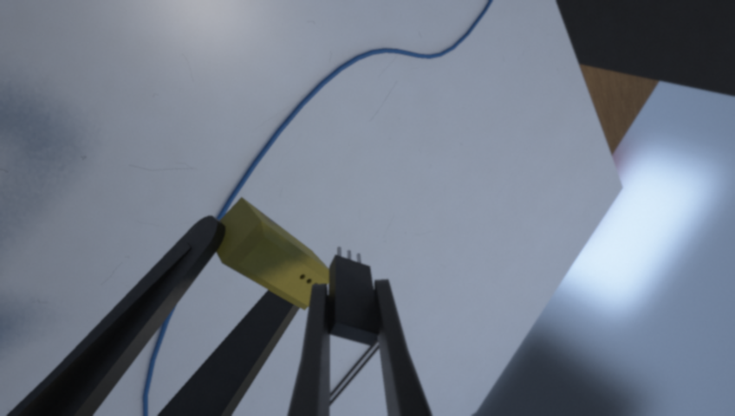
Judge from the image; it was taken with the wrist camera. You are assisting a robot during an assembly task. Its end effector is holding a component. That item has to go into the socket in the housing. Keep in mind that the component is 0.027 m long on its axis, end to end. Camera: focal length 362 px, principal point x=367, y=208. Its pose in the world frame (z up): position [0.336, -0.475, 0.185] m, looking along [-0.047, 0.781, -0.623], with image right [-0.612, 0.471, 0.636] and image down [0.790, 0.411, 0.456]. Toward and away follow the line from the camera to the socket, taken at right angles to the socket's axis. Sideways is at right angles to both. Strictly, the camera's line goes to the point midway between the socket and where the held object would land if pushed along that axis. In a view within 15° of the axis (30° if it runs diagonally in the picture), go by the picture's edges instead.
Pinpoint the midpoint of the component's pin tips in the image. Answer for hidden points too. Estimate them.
x=348, y=251
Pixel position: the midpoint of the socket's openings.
x=309, y=281
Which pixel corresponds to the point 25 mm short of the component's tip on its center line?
x=353, y=328
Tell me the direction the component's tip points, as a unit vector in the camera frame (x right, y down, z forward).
[-0.08, -0.44, 0.89]
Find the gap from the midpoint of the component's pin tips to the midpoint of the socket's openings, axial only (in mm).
3.2 mm
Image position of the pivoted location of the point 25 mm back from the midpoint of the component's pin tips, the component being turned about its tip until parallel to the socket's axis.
x=416, y=313
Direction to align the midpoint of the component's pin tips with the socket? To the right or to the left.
left
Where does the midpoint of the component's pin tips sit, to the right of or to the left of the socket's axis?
right
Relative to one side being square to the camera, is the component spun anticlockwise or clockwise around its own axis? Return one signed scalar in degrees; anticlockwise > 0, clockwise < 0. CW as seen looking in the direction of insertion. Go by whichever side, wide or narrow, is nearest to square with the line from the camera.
-27
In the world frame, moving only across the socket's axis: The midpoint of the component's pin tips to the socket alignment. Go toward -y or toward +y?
-y
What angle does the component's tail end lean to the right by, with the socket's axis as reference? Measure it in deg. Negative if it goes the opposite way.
-24
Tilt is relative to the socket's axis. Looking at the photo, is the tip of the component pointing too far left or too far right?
It's pointing too far right.
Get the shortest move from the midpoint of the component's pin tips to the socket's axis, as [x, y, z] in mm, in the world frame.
[11.7, -1.4, -0.2]
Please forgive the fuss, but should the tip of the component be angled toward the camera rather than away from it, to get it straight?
Yes
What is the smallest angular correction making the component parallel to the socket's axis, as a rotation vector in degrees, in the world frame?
[-21, -20, -3]
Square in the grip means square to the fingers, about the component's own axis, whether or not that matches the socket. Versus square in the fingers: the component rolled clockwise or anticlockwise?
clockwise
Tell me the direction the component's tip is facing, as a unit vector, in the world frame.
[-0.34, 0.48, -0.81]
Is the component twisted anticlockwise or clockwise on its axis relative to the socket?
anticlockwise
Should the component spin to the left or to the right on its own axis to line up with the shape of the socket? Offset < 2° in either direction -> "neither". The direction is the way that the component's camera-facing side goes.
right
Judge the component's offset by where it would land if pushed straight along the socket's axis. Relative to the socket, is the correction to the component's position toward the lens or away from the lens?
Away from the lens
